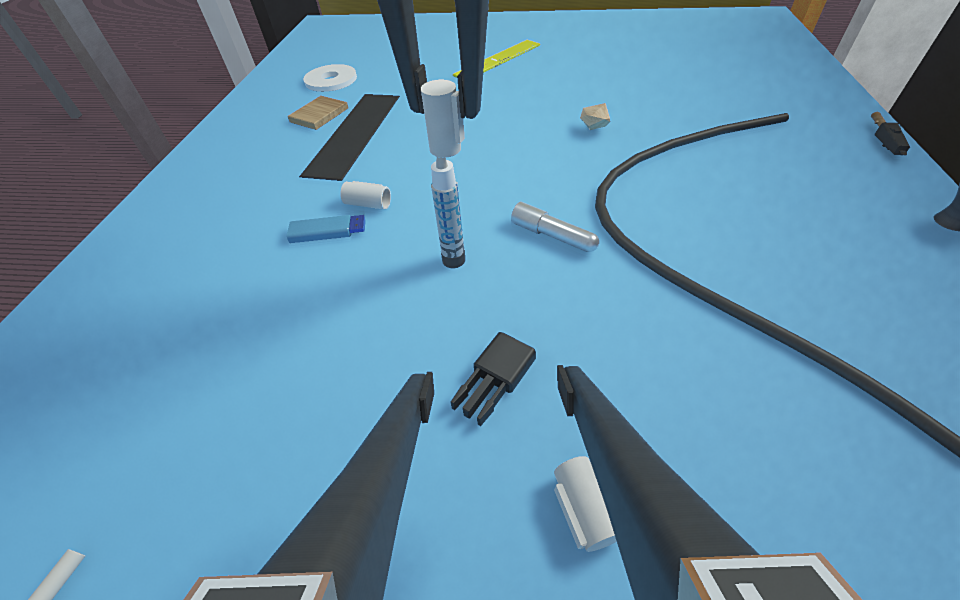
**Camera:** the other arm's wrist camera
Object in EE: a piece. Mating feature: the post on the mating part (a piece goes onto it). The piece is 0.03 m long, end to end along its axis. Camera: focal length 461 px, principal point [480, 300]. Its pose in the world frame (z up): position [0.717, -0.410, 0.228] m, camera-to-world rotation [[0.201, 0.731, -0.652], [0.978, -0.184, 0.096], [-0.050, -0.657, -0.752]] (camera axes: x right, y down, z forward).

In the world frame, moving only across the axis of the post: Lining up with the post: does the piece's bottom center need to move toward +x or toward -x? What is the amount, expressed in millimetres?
0.4 mm -x

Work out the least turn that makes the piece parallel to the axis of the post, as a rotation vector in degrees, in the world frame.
[0, 0, 0]

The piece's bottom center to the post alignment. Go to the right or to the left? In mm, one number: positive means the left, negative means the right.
+2.7

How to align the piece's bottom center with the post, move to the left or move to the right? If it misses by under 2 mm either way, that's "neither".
left

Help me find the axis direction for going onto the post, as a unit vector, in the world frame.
[0.00, 0.00, -1.00]
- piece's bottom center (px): [445, 149]
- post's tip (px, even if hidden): [440, 153]
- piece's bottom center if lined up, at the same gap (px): [439, 149]
